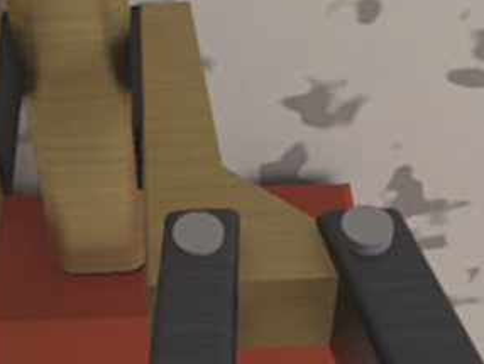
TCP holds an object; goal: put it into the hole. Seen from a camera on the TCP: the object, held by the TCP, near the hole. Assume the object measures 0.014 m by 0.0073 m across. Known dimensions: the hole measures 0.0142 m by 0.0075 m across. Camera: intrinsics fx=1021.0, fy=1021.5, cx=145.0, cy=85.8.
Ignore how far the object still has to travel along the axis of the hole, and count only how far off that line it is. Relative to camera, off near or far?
Near
